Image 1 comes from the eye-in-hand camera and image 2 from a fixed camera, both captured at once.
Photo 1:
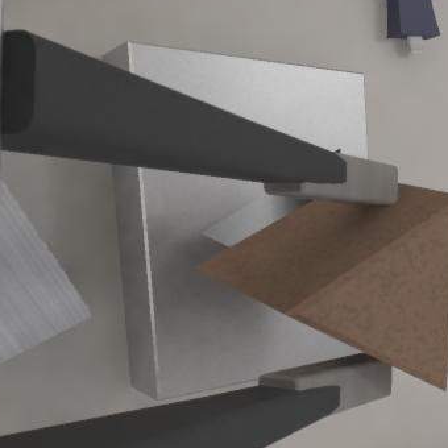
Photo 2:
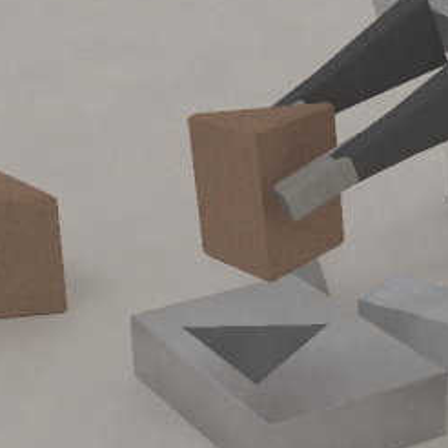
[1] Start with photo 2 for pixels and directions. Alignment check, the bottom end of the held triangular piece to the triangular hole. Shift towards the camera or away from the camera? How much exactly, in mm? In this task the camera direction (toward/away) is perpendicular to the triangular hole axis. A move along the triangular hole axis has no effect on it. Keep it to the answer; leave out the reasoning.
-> Towards, 11.7 mm

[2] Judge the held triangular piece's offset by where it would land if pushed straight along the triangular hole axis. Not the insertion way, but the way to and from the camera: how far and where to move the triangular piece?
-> 11.7 mm closer to the camera

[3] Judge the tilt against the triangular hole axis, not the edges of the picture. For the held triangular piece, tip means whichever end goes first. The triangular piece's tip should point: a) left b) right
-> a

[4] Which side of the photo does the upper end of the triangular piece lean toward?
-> The left.

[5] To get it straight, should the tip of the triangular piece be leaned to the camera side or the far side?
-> Lean it 7° to the far side.

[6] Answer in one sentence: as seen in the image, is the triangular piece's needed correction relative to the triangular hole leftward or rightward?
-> Its needed correction is leftward.

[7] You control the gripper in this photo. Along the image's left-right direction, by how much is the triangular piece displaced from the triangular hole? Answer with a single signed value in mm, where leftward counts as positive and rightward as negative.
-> -5.6 mm

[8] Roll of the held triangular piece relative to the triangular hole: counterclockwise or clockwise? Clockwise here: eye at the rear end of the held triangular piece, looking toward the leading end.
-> Clockwise

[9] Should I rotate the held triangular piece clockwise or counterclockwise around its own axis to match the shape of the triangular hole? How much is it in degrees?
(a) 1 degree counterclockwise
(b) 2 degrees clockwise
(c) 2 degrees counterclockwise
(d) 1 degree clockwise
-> c

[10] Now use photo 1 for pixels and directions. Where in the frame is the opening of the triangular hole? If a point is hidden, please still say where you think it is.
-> [301, 228]

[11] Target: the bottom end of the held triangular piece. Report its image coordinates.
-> [303, 261]

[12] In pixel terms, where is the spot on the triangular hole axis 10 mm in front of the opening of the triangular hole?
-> [320, 228]

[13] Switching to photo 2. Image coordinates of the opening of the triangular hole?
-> [255, 344]

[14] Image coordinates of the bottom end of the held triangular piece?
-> [273, 261]

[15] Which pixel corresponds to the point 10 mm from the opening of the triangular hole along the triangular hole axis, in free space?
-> [254, 313]

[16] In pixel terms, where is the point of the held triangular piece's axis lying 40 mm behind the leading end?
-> [259, 125]

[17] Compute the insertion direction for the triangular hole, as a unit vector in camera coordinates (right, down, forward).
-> [0.00, 0.87, 0.49]

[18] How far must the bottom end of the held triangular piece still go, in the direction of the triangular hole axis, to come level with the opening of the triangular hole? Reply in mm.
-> 21.3 mm

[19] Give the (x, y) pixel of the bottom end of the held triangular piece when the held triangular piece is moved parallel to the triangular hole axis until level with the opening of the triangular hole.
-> [273, 326]

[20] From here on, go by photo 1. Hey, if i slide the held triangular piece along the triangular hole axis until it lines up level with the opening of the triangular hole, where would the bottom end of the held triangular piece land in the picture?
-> [263, 258]
